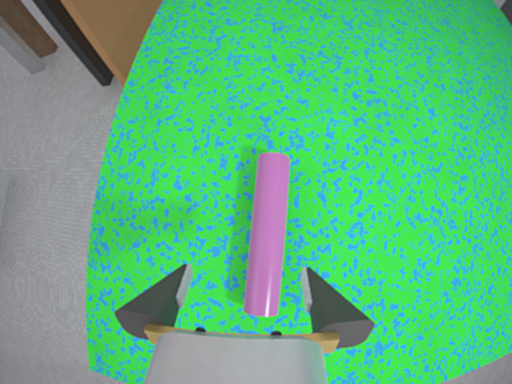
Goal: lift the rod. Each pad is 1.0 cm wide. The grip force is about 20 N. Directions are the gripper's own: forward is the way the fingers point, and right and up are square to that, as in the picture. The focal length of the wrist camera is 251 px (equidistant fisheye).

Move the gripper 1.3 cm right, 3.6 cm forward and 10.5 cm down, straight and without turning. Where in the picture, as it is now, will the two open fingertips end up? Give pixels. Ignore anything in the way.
[229, 317] and [298, 318]

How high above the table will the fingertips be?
2.3 cm

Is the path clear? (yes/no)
yes

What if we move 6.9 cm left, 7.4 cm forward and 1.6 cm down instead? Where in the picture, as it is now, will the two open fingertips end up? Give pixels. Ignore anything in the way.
[146, 223] and [215, 226]

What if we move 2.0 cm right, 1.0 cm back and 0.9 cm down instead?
[221, 291] and [331, 291]

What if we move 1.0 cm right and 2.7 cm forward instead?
[213, 244] and [310, 246]

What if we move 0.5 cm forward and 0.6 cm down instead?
[195, 270] and [299, 273]
